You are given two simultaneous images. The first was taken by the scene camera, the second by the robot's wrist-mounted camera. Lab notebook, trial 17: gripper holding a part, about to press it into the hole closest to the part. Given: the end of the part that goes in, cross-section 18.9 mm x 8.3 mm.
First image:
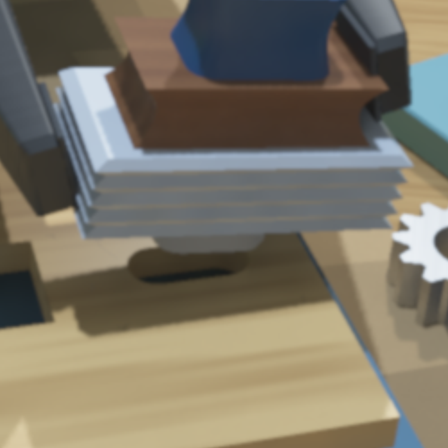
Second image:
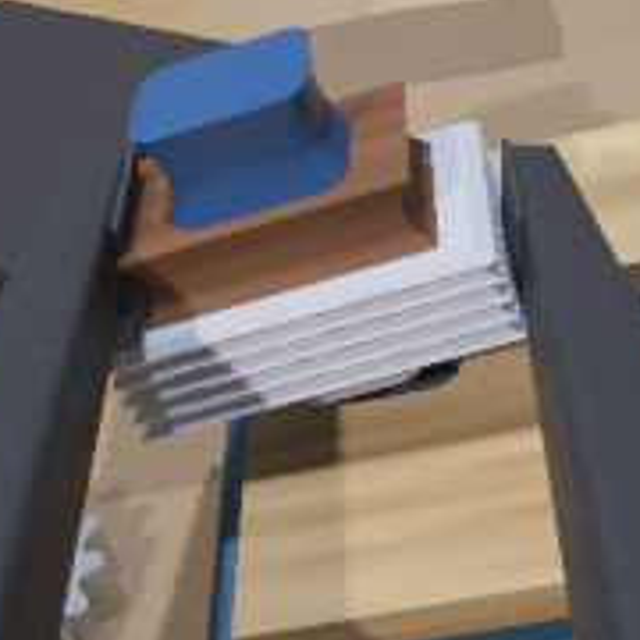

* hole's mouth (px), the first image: (188,261)
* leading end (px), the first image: (205,235)
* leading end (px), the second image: (361,369)
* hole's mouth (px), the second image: (390,367)
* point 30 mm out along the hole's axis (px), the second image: (332,196)
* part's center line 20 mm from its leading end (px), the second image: (305,255)
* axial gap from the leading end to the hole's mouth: 2.9 mm
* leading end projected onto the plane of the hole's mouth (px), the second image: (366,385)
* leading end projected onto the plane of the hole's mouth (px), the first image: (204,250)

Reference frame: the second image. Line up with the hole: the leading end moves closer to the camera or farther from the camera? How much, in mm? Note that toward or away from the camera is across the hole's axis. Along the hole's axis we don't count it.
1.2 mm farther

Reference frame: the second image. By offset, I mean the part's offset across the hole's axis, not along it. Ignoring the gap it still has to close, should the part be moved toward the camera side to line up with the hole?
No

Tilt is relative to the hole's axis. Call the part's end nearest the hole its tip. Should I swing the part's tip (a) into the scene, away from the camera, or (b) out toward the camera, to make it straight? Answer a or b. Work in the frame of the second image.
a

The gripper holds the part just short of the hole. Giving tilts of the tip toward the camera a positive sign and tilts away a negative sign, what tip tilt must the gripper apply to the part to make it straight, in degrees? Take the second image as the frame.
-3°

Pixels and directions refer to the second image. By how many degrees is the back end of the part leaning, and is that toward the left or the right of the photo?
5°, toward the left.

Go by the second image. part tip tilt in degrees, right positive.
5
